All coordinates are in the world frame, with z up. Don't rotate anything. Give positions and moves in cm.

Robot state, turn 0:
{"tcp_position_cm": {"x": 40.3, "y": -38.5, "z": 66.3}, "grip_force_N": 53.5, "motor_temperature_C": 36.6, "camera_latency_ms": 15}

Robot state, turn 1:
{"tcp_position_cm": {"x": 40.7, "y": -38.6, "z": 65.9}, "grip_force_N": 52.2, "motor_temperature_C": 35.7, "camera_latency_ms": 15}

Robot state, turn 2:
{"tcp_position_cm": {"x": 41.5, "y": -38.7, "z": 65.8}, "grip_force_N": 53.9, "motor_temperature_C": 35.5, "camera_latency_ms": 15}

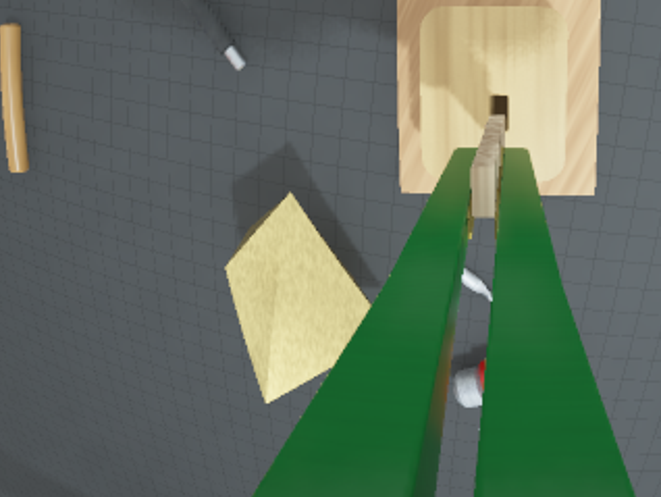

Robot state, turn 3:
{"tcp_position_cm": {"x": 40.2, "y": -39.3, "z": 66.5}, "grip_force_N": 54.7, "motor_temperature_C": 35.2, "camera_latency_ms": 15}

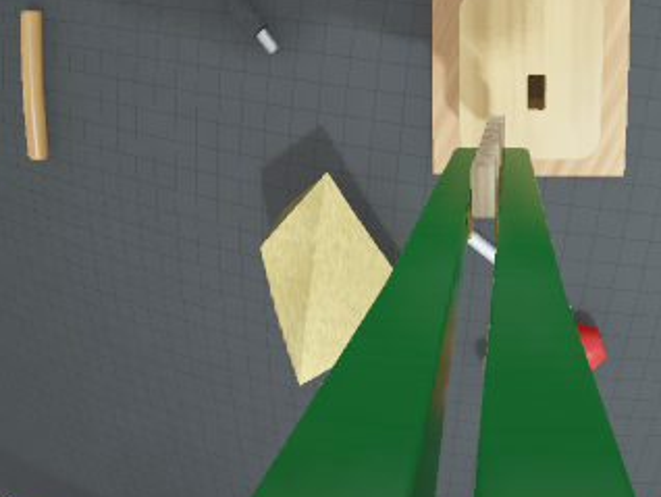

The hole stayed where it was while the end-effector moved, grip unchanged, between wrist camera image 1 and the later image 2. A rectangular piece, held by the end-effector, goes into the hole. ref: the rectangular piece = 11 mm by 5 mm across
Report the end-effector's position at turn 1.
{"x": 40.7, "y": -38.6, "z": 65.9}
